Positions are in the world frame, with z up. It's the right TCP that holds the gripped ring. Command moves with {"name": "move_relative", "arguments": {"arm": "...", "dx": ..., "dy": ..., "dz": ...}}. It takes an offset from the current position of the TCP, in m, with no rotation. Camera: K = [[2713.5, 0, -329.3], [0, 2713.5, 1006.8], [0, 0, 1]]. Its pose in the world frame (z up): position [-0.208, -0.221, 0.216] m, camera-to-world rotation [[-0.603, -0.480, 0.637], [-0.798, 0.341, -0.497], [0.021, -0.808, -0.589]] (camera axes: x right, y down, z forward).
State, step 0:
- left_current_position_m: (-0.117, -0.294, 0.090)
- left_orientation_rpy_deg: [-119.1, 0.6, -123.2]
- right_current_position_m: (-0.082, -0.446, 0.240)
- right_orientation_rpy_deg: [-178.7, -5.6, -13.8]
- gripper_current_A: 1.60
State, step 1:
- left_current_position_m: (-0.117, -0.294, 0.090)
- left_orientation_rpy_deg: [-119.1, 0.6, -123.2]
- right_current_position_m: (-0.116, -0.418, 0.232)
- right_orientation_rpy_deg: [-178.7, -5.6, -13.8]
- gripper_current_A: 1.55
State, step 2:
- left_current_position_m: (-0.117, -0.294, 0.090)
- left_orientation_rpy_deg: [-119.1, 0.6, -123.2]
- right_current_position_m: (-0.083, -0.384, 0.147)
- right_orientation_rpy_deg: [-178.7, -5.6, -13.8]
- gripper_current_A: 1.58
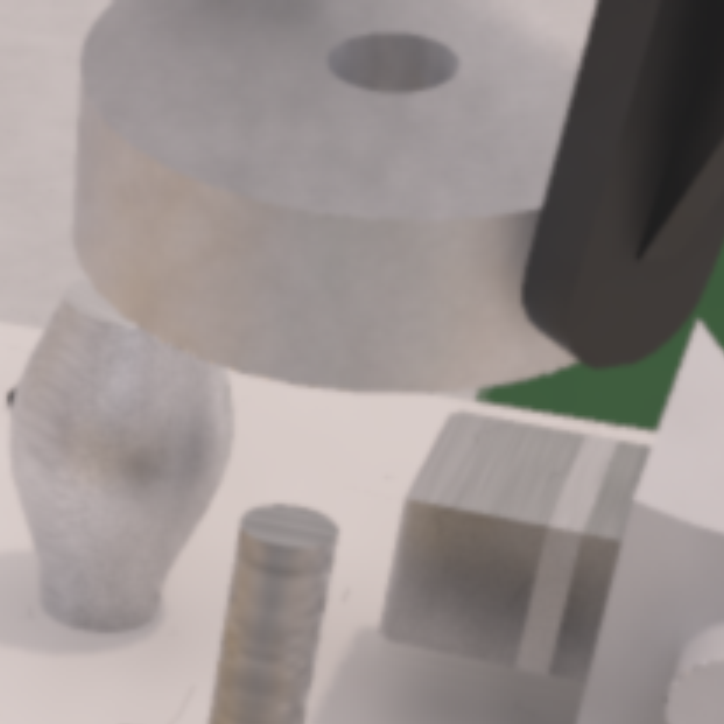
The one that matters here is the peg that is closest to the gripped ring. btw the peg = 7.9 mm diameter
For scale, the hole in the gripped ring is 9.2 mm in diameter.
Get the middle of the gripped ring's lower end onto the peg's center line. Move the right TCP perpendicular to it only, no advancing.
{"name": "move_relative", "arguments": {"arm": "right", "dx": 0.003, "dy": -0.001, "dz": 0.000}}

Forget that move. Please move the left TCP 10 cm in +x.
{"name": "move_relative", "arguments": {"arm": "left", "dx": 0.100, "dy": 0.000, "dz": 0.000}}

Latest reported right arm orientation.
[-178.7, -5.6, -13.8]
